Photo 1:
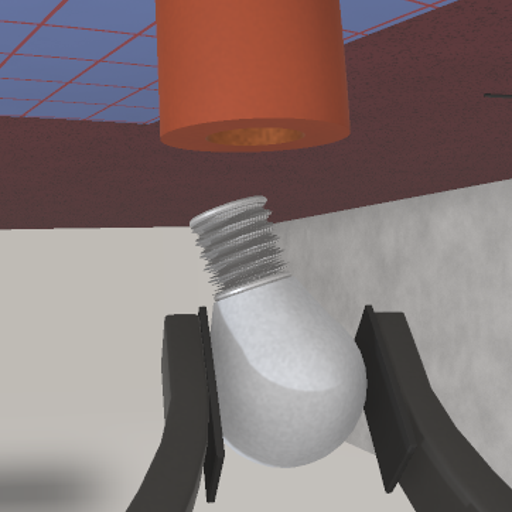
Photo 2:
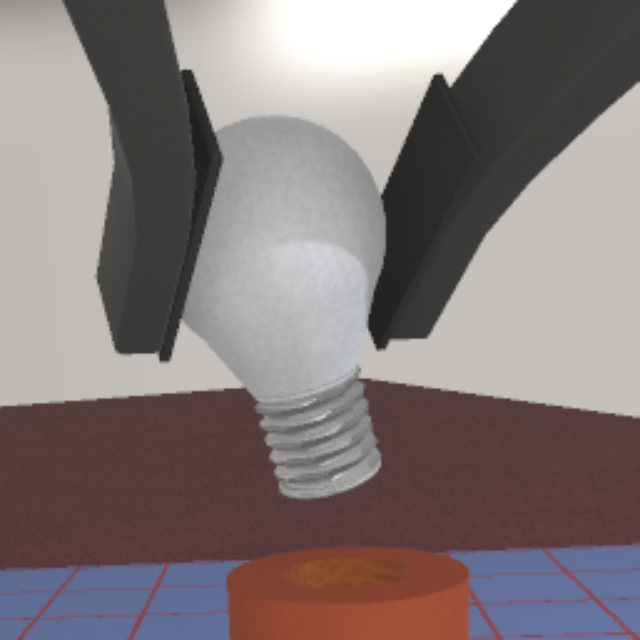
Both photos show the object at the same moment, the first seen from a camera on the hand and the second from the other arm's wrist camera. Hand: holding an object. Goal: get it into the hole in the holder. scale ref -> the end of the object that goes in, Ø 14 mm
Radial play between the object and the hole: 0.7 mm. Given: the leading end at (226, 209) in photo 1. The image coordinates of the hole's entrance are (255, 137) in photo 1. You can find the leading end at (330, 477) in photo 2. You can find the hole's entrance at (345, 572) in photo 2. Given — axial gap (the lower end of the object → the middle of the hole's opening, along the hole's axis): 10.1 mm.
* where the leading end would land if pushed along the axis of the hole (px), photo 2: (332, 553)
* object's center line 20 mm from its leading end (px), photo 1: (265, 324)

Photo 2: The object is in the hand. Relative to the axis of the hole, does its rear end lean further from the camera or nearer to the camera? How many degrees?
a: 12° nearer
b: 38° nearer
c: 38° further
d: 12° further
a

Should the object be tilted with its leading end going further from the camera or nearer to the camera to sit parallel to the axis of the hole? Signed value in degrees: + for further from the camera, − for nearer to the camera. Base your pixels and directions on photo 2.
-12

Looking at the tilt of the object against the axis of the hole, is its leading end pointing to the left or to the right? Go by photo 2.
right

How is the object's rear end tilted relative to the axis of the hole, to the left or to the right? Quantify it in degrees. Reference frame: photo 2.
12° left
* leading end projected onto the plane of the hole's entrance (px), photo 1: (224, 148)
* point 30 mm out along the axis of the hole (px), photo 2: (340, 318)

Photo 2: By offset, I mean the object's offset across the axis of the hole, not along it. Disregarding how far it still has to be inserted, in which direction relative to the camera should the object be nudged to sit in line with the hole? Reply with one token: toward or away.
toward

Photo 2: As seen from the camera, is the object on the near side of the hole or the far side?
far

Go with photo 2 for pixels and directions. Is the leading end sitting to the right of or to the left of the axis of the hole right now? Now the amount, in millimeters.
1.7 mm left

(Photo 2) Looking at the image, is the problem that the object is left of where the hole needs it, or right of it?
It's left of it.
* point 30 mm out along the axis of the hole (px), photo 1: (261, 334)
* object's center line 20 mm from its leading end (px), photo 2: (291, 328)
